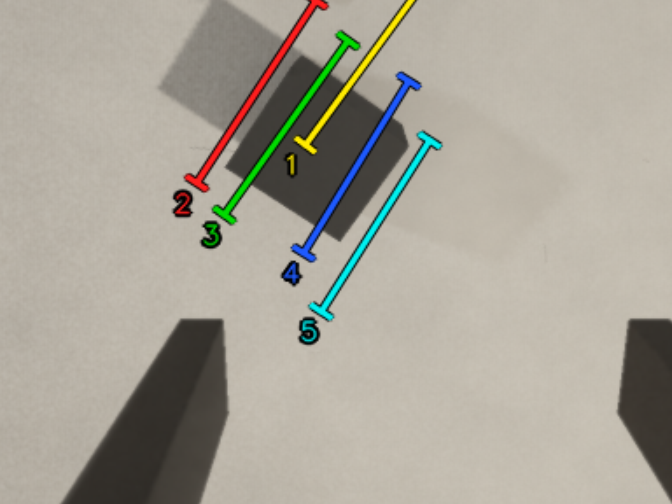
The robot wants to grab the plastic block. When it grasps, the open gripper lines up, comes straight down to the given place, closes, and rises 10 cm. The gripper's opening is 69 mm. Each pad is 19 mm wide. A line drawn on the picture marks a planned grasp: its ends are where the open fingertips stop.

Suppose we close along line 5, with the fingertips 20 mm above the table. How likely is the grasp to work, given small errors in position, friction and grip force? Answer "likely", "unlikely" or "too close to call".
unlikely
